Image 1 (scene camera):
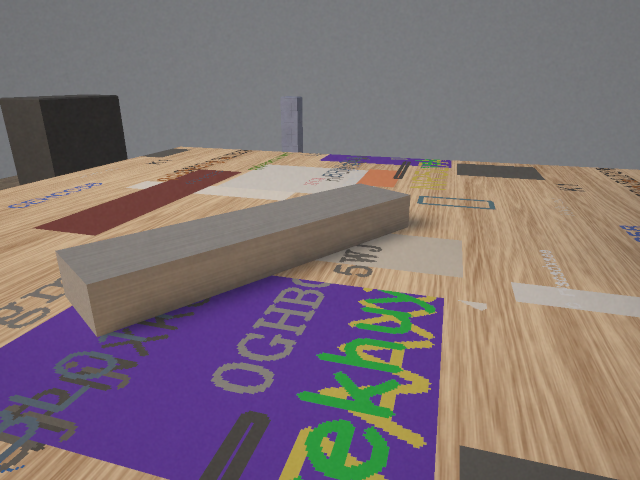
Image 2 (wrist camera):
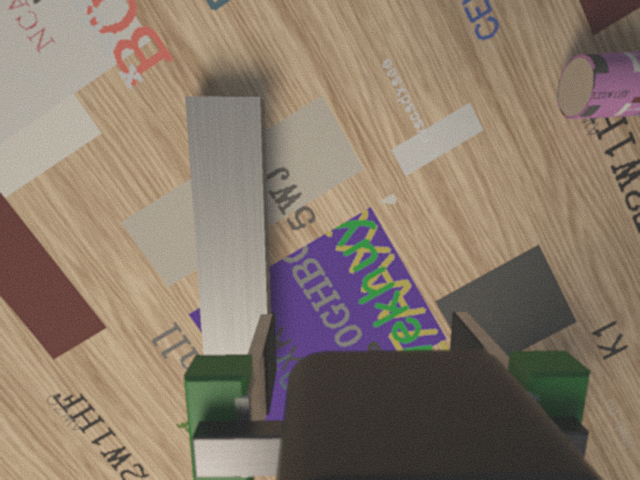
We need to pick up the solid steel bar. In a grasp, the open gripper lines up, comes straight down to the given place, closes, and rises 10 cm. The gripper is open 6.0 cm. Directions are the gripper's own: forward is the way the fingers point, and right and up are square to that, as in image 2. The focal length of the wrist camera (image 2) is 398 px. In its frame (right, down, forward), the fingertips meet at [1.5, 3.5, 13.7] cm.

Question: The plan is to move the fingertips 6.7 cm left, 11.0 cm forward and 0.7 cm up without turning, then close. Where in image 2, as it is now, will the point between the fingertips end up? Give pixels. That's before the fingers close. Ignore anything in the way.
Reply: [232, 246]

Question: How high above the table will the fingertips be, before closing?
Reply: 1.0 cm

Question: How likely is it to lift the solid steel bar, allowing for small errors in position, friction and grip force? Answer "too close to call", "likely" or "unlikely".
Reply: likely
